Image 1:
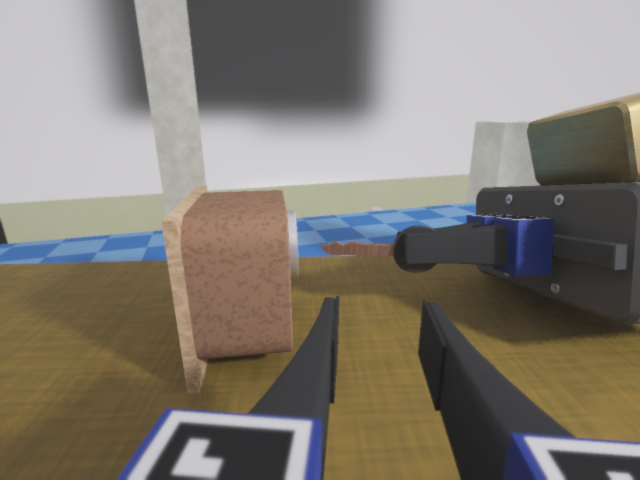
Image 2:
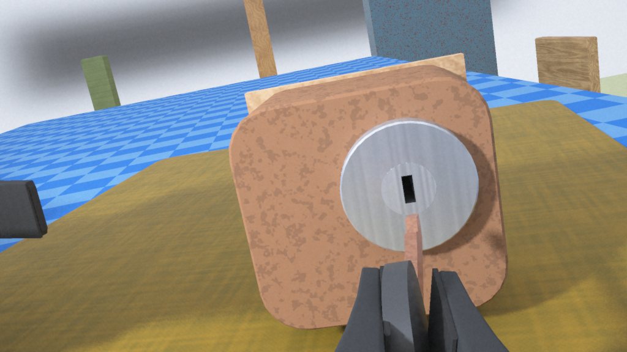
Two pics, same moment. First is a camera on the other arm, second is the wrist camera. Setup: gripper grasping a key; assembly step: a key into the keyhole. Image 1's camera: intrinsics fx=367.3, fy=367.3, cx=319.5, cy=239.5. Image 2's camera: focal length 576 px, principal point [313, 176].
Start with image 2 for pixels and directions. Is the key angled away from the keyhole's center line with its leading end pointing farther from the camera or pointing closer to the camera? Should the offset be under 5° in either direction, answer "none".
none
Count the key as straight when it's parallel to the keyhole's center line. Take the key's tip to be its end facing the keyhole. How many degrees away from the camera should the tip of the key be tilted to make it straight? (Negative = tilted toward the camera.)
2°
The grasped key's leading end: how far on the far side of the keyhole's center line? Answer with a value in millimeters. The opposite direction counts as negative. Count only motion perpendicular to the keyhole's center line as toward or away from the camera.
2.6
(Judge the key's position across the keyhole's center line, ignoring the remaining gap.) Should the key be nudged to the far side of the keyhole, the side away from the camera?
No
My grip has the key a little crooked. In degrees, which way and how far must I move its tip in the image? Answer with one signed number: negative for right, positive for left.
5°
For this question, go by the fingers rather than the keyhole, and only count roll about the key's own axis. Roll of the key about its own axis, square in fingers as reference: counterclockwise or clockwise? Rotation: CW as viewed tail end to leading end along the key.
Counterclockwise
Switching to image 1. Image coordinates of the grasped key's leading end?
[322, 247]
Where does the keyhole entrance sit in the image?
[295, 243]
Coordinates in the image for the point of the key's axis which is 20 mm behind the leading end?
[365, 248]
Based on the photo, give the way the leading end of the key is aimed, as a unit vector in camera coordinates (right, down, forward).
[-1.00, -0.02, -0.05]
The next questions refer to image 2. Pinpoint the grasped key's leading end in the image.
[413, 218]
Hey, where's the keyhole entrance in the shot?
[408, 189]
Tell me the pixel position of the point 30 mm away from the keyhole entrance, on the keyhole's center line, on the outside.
[421, 238]
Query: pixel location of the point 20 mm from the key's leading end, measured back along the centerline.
[413, 263]
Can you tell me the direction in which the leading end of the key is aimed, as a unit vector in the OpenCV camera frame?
[0.17, -0.32, 0.93]
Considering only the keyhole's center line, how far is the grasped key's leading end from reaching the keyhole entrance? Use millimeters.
12.1 mm
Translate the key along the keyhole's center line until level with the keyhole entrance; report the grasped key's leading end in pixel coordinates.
[409, 200]
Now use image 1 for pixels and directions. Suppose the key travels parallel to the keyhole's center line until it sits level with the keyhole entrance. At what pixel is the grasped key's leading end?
[296, 248]
